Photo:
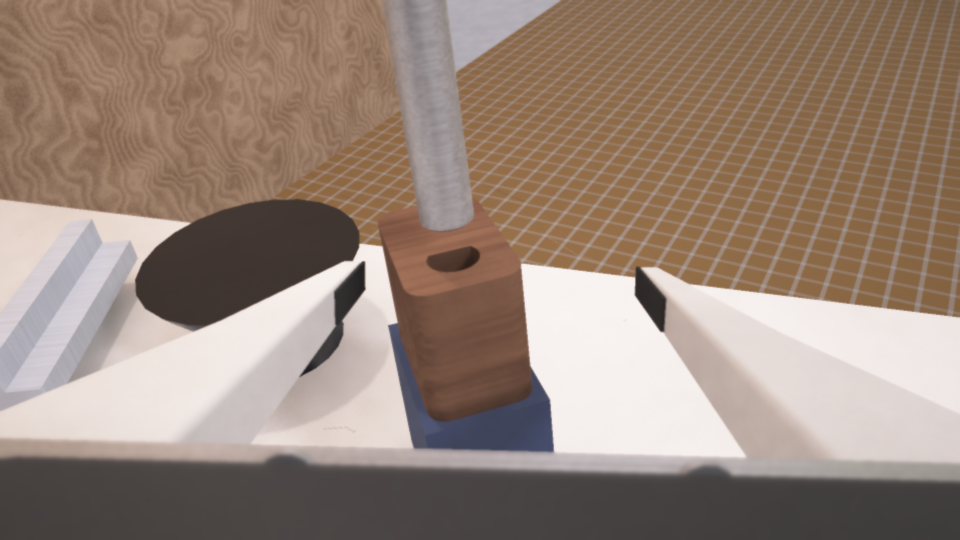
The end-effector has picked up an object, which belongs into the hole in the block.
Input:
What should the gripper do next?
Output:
It's lined up and straight, so slide it straight in.

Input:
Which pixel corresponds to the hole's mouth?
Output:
(453, 257)

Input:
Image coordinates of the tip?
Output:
(447, 219)

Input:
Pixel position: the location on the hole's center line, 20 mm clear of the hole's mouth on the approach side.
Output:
(441, 179)

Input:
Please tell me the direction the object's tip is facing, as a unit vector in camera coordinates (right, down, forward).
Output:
[0.11, 0.85, 0.52]

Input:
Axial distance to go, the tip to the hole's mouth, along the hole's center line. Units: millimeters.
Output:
10 mm

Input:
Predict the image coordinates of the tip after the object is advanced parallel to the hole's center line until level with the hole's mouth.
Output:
(452, 258)
